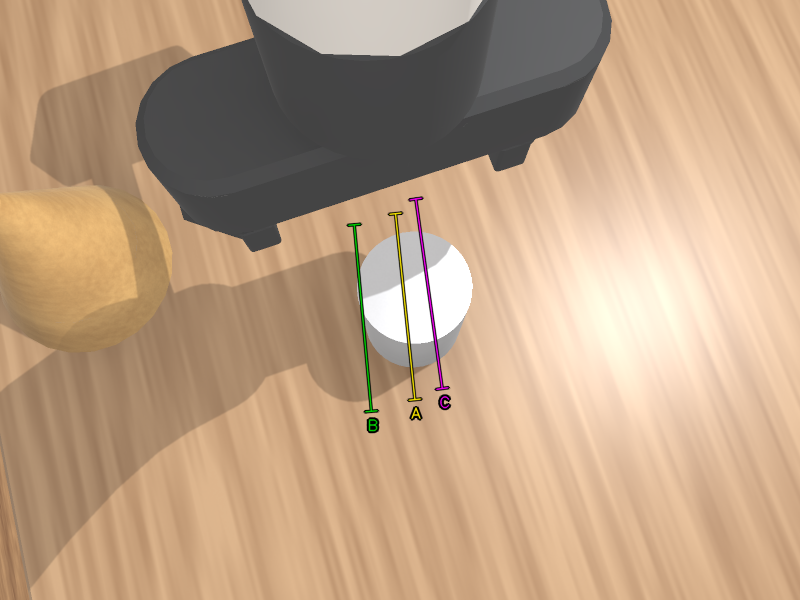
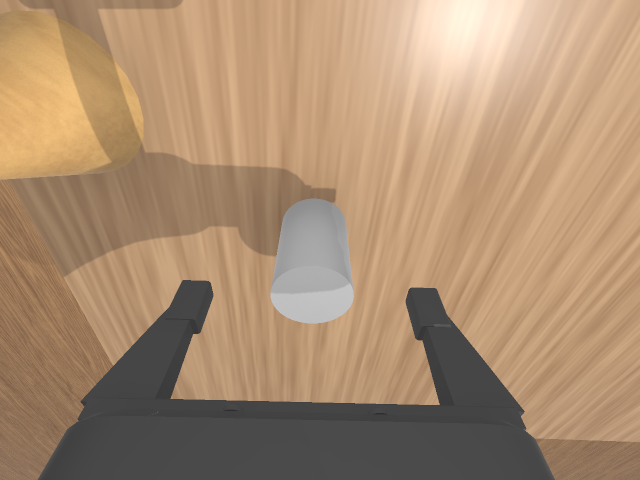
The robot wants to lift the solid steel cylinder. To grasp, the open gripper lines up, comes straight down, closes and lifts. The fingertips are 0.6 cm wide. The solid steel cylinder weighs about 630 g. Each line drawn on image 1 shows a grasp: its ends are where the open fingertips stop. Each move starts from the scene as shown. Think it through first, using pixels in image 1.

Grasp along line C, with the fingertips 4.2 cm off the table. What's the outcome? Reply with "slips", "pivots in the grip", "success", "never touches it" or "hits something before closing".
Open fingertips: [415, 199] and [442, 388]
Way in: clear.
The fingers overlap it by 1.9 cm from their tips.
Width at the pads: 4.0 cm
Once gripped, the pads press on it about 10° from head-on.
Weight: about 630 g
Center of mass: [413, 305], 0.6 cm horizontally from the middle of where it's gripped
The pads can hold that.
Answer: success

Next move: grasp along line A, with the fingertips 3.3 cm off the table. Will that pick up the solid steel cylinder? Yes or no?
Open fingertips: [395, 213] and [414, 399]
Way in: clear.
The fingers overlap it by 2.8 cm from their tips.
Width at the pads: 4.0 cm
Once gripped, the pads press on it head-on.
Weight: about 630 g
Center of mass: [413, 305], 0.3 cm horizontally from the middle of where it's gripped
The pads can hold that.
Answer: Yes
